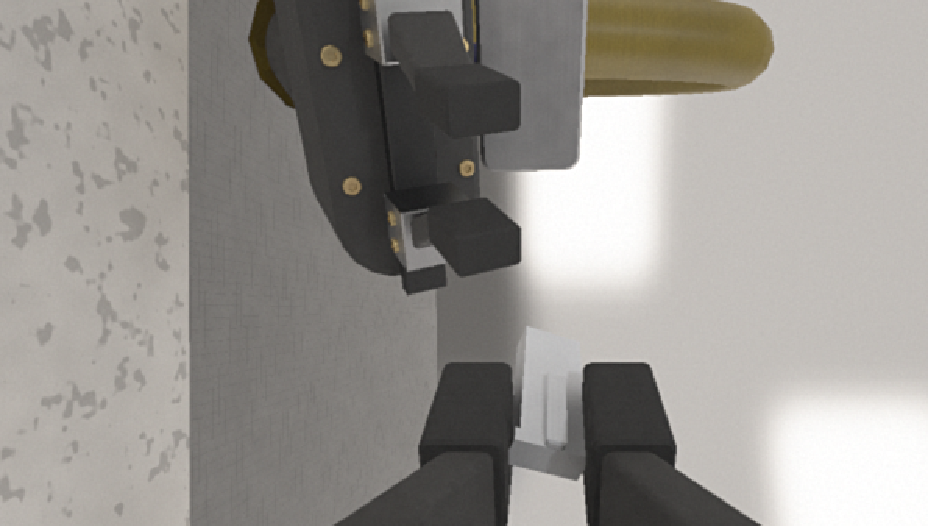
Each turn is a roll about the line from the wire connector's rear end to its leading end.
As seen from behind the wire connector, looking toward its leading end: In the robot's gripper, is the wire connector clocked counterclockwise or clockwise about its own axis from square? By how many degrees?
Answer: clockwise, 21 degrees

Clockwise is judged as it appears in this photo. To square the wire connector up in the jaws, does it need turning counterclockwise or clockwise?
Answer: counterclockwise
